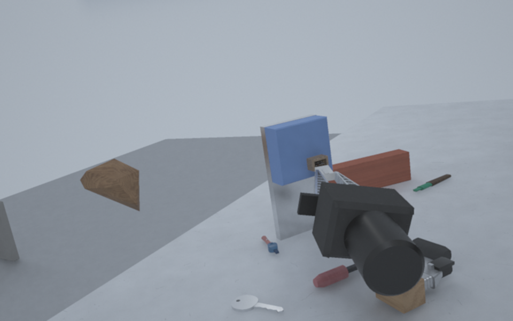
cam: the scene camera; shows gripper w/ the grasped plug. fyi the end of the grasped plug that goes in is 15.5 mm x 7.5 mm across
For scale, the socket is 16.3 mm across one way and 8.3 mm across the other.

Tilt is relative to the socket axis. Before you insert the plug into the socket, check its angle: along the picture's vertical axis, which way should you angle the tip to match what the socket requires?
Down
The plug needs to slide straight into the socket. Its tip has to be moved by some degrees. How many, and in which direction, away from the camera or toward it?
18.9 degrees, toward the camera.
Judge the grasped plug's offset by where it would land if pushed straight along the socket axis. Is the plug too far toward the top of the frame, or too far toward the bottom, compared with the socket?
Too far toward the bottom
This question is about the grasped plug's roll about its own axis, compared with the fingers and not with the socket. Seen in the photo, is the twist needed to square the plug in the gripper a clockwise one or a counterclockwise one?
It's a clockwise twist.
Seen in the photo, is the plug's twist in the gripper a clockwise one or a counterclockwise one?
It's a counterclockwise twist.
